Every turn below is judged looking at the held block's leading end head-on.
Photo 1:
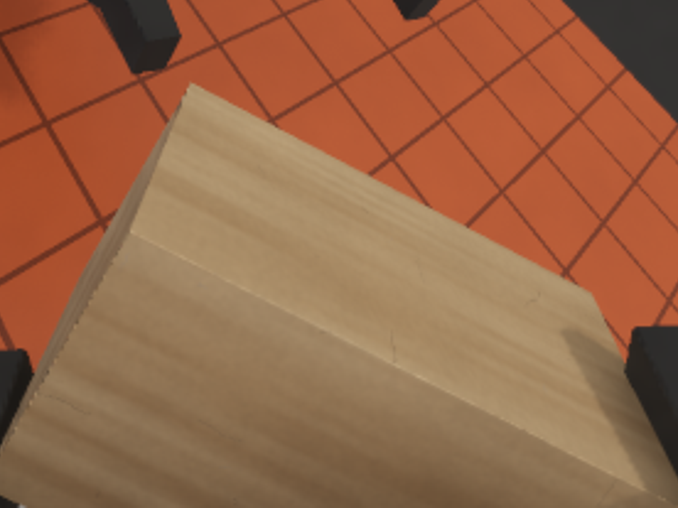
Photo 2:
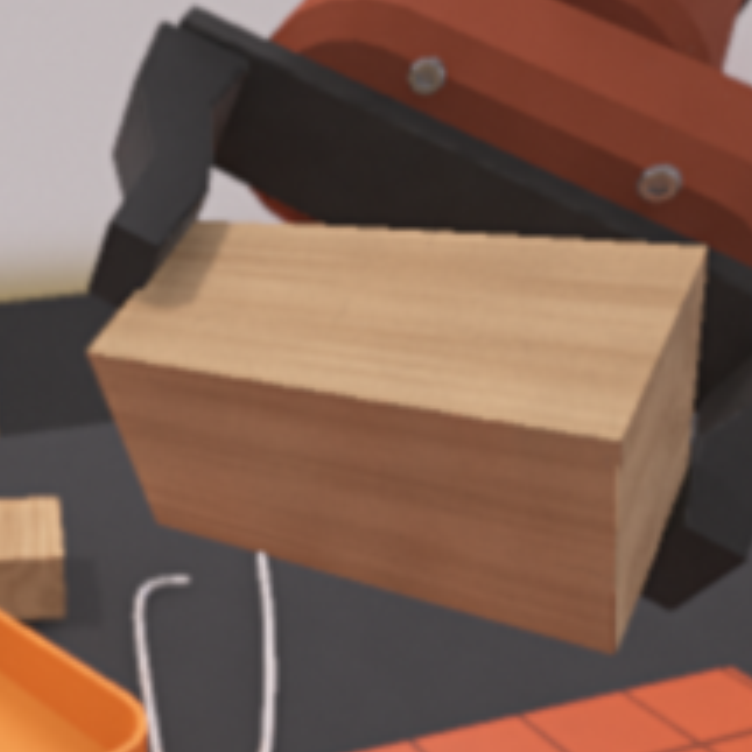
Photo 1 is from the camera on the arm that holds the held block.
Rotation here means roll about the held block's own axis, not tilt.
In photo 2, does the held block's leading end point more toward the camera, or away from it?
Toward

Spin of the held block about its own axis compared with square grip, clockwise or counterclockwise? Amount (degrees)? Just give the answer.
32° counterclockwise

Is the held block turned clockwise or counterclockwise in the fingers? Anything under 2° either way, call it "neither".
Counterclockwise
